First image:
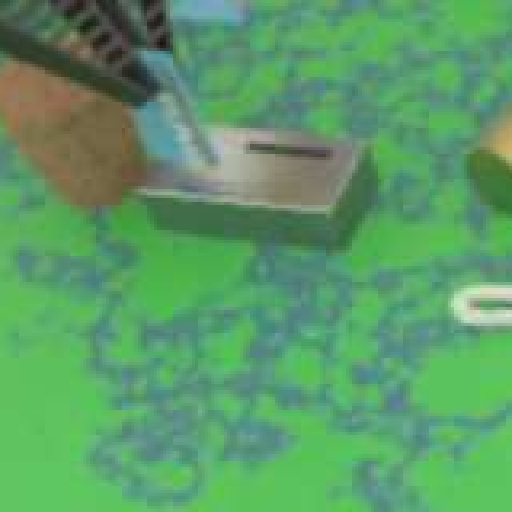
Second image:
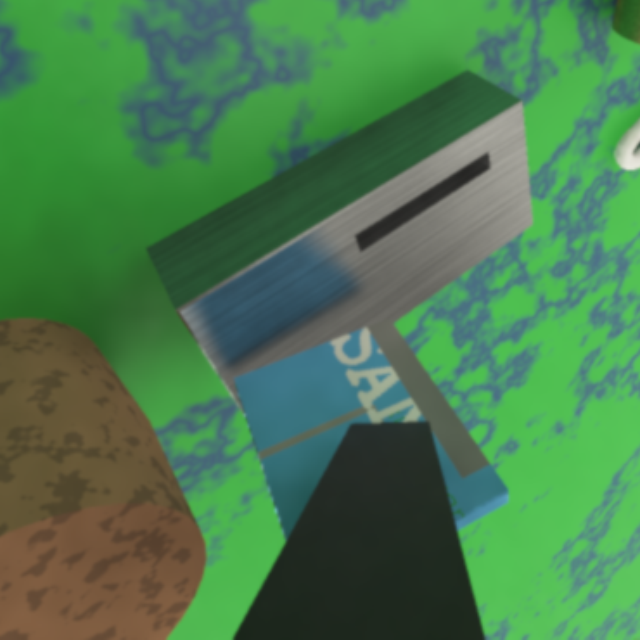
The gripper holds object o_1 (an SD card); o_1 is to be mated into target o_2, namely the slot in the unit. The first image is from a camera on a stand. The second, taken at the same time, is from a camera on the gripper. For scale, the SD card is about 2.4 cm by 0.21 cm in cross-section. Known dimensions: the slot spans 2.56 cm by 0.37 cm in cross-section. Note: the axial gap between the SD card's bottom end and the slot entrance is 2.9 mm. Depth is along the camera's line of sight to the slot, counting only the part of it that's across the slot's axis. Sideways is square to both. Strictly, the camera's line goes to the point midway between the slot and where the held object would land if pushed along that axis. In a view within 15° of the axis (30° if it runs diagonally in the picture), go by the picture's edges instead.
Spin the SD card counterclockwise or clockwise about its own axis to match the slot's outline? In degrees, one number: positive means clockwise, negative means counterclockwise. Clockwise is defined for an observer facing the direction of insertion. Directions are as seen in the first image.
-12.9
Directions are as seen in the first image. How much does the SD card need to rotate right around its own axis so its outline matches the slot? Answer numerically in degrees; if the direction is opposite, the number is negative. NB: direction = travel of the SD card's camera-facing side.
12.9
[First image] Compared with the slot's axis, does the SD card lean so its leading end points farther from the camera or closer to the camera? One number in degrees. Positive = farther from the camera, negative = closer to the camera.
-8.9
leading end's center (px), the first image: (187, 161)
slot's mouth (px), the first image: (288, 150)
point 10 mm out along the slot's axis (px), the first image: (275, 120)
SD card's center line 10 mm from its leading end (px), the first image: (171, 128)
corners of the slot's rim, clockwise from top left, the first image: (249, 142), (332, 150), (328, 159), (244, 151)
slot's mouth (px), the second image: (426, 200)
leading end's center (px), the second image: (316, 351)
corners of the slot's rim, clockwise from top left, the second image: (354, 235), (488, 151), (490, 168), (360, 252)
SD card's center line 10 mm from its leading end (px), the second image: (340, 399)
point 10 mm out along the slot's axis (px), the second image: (467, 234)
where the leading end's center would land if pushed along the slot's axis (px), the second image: (307, 338)
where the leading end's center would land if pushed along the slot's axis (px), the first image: (191, 170)
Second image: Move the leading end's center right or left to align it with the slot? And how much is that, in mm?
27.1 mm right
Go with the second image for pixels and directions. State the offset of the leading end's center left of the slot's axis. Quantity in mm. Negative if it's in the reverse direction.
27.1
